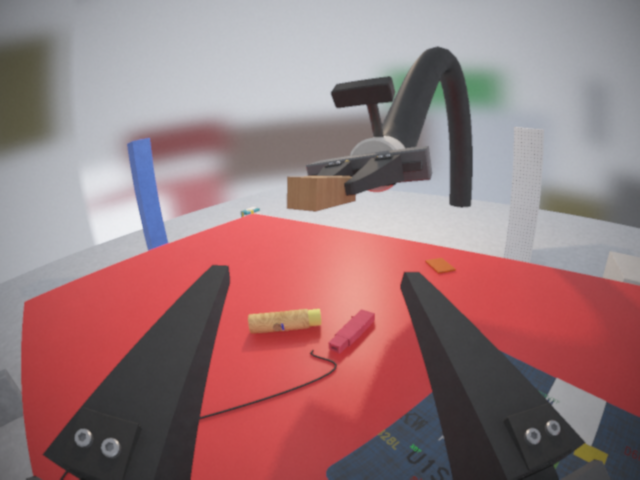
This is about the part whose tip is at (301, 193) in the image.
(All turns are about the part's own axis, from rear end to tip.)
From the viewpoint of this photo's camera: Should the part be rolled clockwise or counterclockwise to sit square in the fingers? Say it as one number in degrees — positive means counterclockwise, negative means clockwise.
10
